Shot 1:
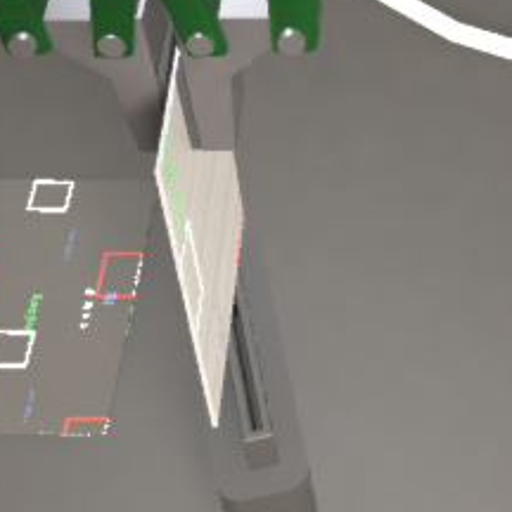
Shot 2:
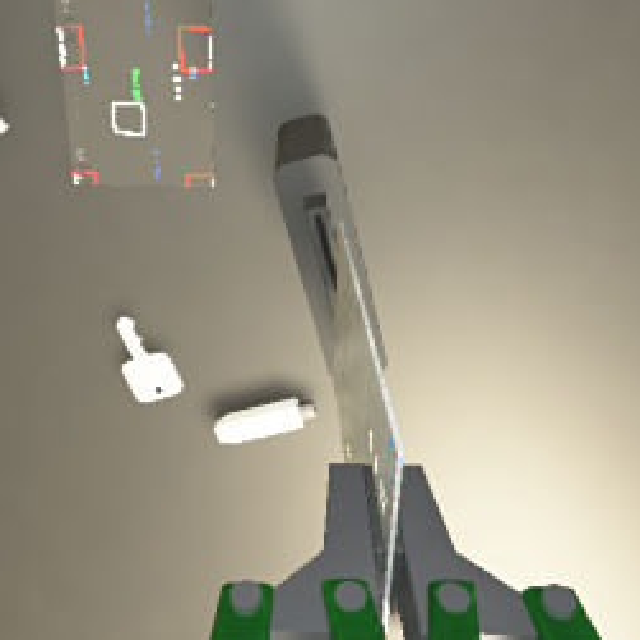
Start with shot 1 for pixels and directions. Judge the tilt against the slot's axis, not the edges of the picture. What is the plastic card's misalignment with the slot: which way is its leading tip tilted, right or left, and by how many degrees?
Left, 2 degrees
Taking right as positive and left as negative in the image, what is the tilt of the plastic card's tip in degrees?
-2°
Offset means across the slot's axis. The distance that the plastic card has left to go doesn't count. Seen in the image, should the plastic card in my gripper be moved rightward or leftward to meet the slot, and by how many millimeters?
Rightward, 1.1 mm
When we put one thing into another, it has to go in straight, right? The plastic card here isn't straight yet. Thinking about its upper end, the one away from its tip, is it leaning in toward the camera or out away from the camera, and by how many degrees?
In toward the camera, 3 degrees.
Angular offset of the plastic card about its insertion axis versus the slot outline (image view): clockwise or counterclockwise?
clockwise
